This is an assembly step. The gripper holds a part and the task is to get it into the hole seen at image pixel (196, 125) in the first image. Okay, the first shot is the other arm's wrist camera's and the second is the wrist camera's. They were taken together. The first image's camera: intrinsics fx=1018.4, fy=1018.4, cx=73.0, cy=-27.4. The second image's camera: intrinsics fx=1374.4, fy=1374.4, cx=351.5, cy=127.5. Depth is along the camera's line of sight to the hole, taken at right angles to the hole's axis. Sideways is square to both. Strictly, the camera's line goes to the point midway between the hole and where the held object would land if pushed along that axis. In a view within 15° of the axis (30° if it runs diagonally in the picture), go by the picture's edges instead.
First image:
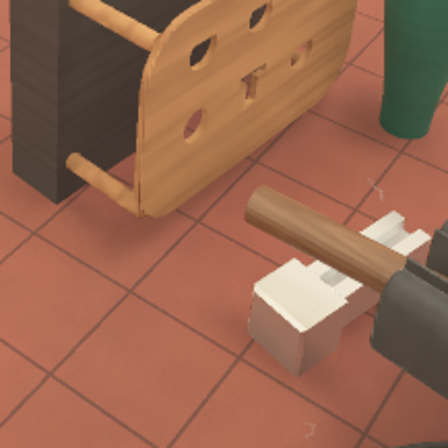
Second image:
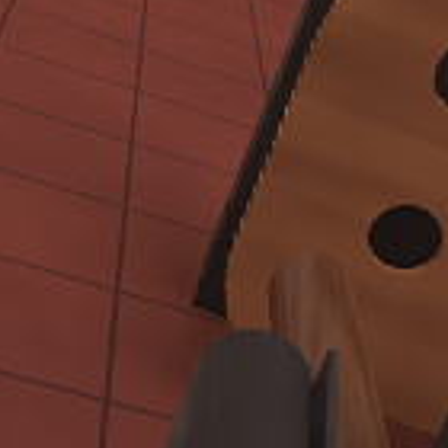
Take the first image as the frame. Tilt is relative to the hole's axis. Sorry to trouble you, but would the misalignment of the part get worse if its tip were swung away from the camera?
No
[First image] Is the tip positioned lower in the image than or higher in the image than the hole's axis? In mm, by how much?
Lower, 9 mm
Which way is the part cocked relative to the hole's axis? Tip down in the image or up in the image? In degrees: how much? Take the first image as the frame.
Down, 5°
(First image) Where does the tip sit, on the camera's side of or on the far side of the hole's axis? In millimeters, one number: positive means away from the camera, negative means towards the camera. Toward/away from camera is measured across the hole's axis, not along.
-10
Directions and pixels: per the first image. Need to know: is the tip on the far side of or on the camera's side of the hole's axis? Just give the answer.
Camera's side
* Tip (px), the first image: (255, 203)
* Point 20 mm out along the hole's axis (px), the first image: (256, 162)
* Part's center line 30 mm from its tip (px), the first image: (370, 263)
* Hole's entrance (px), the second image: (405, 240)
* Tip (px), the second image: (311, 292)
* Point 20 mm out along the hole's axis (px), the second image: (411, 302)
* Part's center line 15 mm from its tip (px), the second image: (319, 352)
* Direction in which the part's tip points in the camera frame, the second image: [-0.09, -0.30, 0.95]
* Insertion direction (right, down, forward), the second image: [0.00, -0.31, 0.95]
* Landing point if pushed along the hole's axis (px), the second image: (317, 200)
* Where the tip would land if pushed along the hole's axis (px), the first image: (163, 145)
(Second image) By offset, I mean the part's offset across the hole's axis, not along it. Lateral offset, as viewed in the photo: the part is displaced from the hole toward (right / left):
Left
